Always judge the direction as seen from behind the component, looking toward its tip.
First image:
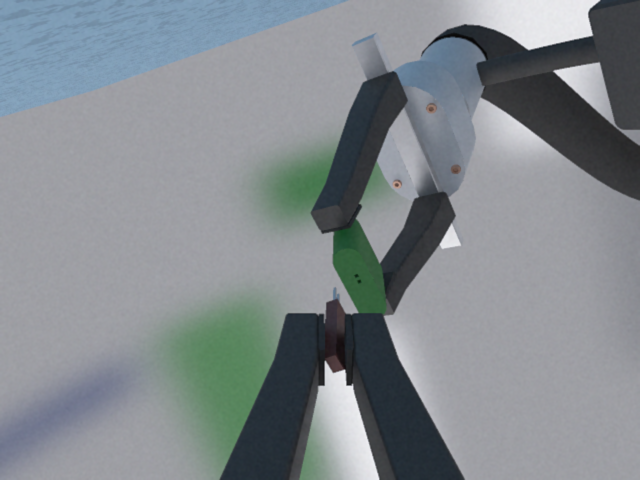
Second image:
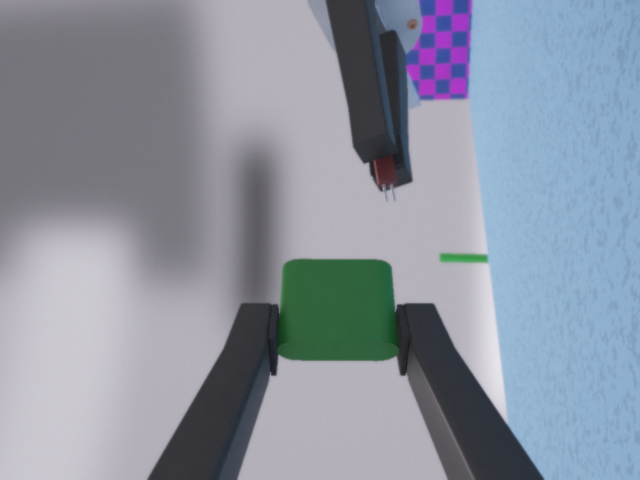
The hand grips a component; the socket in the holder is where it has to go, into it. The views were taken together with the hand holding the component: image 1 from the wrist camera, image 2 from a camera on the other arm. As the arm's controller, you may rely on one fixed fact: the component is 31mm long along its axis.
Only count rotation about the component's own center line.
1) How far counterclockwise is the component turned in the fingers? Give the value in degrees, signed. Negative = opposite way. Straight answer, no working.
25
